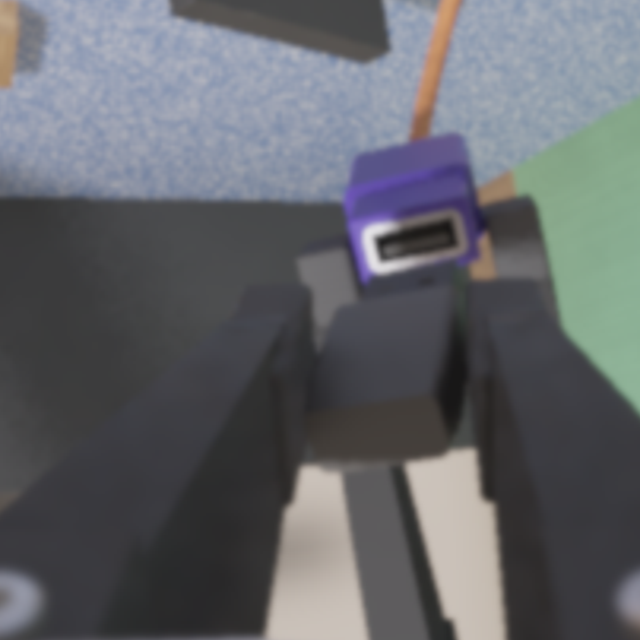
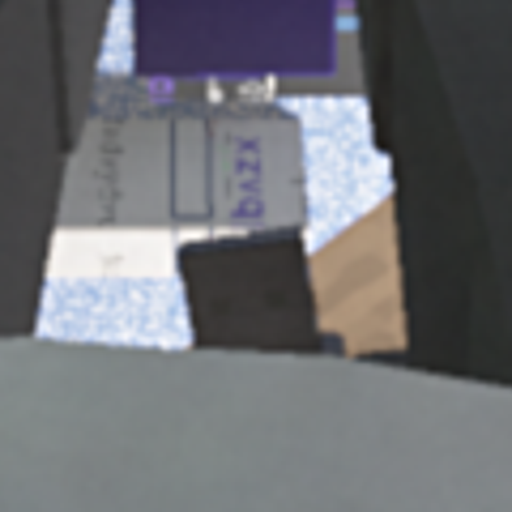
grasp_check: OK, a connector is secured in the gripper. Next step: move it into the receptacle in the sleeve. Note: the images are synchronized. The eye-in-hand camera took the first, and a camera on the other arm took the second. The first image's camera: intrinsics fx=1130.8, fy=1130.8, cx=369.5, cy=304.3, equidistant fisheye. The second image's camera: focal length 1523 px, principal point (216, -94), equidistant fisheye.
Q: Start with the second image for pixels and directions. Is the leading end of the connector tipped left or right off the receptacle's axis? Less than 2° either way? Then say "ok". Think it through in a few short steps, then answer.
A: Leading end at (239, 239)
10 mm back along its center line: (257, 336)
If it were straight, that would be at (241, 332)
The difference has a component of 15.2 px right
At about 10.48 px/mm, that's 15.2 / 10.48 = 1.5 mm
Its tail end leans asin(1.5 / 10) = 9° that way, so its leading end points left
Final answer: Left

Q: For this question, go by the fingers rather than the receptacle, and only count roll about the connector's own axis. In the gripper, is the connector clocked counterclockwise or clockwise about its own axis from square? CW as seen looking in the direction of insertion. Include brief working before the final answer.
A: Across its leading end, its midline runs from (176, 247) to (303, 229)
Square in the fingers, that would run from (176, 252) to (301, 225)
So it's rolled about 13° counterclockwise
Final answer: Counterclockwise

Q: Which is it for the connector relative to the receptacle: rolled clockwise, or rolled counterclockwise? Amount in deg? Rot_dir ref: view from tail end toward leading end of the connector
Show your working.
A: Across its leading end, its midline runs from (176, 247) to (303, 229)
Matched to the receptacle, that would run from (176, 248) to (303, 229)
So it's rolled about 1° counterclockwise
Final answer: Counterclockwise, 1°

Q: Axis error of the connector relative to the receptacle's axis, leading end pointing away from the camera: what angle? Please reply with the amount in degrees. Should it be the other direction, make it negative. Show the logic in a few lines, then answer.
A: Leading end at (239, 239)
10 mm back along its center line: (257, 336)
If it were straight, that would be at (241, 332)
The difference has a component of 5.4 px closer to the camera
At about 4.87 px/mm, that's 5.4 / 4.87 = 1.1 mm
Its tail end leans asin(1.1 / 10) = 6° that way, so its leading end points farther from the camera
Final answer: 6
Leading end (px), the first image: (416, 280)
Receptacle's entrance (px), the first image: (415, 241)
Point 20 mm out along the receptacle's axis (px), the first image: (416, 286)
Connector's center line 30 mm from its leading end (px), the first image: (383, 405)
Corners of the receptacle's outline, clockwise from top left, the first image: (370, 234), (453, 216), (460, 247), (378, 265)
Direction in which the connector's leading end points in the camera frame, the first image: [0.15, -0.47, 0.87]
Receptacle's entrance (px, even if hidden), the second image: (235, 61)
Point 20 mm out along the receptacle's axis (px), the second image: (240, 262)
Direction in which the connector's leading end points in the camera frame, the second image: [-0.17, -0.98, -0.09]
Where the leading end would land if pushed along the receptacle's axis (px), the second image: (235, 61)
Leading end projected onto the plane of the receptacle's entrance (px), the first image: (415, 241)

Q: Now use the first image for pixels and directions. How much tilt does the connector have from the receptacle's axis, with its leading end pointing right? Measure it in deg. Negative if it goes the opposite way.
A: 7

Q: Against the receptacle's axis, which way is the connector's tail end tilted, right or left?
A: Left
